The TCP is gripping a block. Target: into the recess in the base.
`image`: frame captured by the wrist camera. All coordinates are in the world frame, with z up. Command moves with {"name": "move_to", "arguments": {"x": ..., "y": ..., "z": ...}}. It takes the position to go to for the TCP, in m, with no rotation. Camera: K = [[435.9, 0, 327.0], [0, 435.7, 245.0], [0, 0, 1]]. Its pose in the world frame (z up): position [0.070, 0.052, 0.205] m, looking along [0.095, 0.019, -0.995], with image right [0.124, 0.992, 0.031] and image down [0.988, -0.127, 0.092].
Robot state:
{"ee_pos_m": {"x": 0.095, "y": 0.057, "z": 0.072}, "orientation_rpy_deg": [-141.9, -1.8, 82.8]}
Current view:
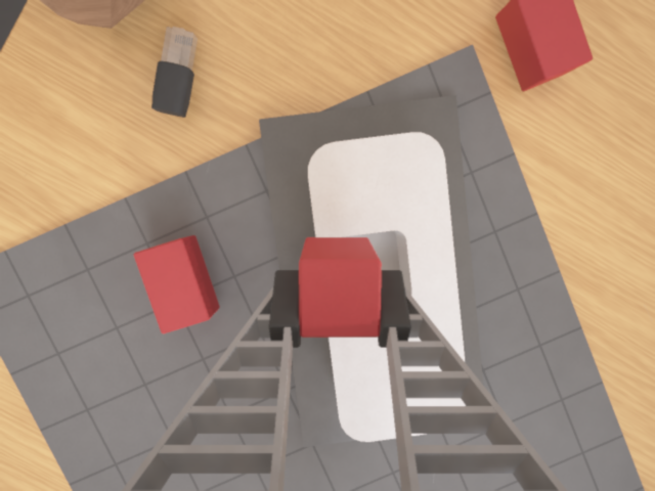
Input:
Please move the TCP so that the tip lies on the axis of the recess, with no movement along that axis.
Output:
{"name": "move_to", "arguments": {"x": 0.100, "y": 0.071, "z": 0.072}}
